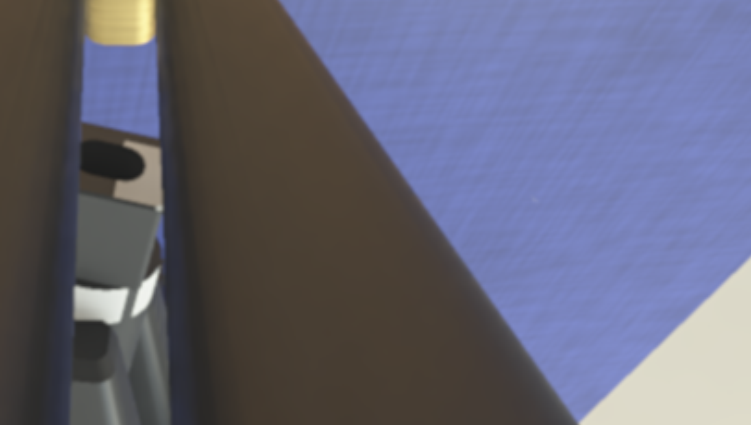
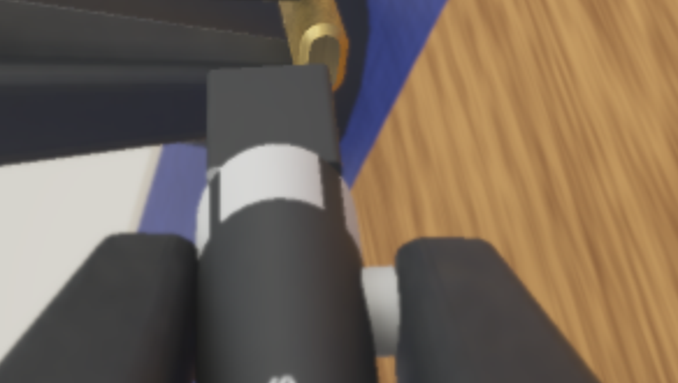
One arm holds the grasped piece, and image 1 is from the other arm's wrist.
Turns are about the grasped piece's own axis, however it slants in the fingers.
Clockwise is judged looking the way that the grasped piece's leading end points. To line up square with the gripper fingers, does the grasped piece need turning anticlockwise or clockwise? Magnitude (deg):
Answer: clockwise, 2.3°
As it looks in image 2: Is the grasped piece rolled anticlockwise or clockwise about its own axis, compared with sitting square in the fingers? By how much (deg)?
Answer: anticlockwise, 2.3°
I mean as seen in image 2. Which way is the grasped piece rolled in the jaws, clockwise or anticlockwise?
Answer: anticlockwise
